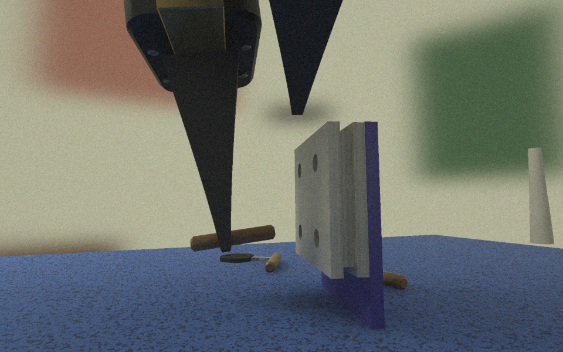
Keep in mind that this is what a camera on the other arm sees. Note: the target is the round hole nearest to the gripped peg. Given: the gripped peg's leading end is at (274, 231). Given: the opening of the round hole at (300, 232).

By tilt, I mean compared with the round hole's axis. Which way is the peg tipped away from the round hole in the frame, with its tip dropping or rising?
rising

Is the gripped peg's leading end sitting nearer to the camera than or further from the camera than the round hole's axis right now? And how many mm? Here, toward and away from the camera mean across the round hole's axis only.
Hard to tell from this view: somewhere between 4 mm nearer and 6 mm further. A closer look or another angle would help.
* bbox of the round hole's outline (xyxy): [298, 224, 301, 239]
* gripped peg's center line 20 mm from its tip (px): (235, 237)
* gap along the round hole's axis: 14 mm
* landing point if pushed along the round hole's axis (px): (300, 230)
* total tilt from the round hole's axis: 7 degrees
